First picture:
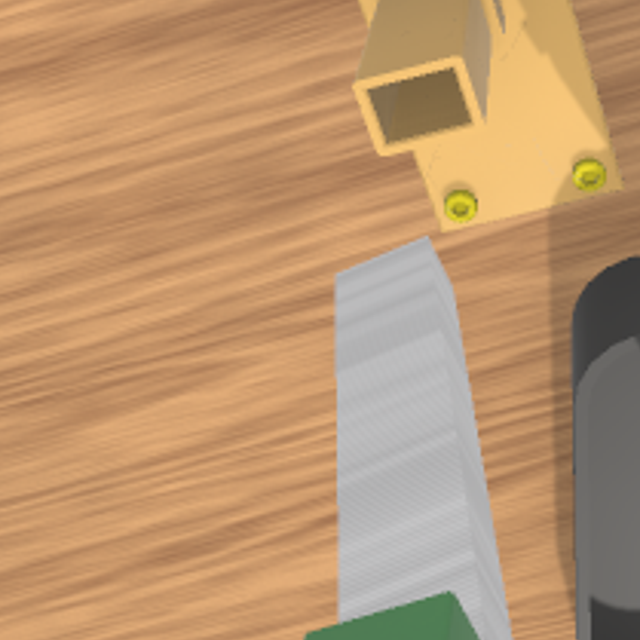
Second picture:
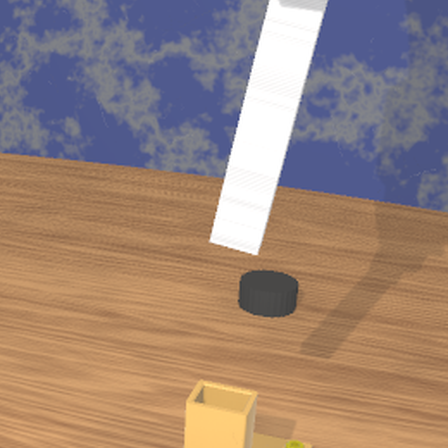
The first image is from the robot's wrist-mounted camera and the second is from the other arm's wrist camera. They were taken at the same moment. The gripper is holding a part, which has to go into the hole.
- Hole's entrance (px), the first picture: [419, 107]
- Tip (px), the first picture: [394, 281]
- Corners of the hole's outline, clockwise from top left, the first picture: [366, 90], [453, 68], [471, 123], [386, 145]
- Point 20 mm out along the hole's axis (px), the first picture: [407, 174]
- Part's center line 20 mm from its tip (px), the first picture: [403, 382]
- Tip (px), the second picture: [235, 243]
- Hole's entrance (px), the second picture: [222, 397]
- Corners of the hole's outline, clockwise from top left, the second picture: [203, 383], [250, 393], [242, 411], [193, 400]
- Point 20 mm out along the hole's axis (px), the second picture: [228, 329]
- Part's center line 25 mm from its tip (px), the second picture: [261, 143]
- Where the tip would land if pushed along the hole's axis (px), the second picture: [222, 399]
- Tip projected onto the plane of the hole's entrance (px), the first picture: [423, 112]
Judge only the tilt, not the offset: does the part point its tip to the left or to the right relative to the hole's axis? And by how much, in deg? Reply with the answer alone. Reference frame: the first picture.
7.8 deg left
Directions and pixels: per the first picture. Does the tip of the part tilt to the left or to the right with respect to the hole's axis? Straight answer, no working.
Left
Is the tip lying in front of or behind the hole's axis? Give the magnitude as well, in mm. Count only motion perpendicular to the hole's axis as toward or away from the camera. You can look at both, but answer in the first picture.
0.7 mm behind
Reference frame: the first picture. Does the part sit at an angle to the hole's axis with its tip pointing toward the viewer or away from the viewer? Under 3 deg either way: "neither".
Away
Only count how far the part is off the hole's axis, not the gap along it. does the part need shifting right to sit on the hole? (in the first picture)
no
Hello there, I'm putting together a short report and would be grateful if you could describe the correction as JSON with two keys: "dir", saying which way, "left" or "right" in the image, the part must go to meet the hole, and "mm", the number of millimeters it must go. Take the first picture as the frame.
{"dir": "left", "mm": 0.8}
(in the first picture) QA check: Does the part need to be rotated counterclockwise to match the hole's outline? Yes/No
No
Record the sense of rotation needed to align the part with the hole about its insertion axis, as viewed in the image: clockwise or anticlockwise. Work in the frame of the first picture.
clockwise
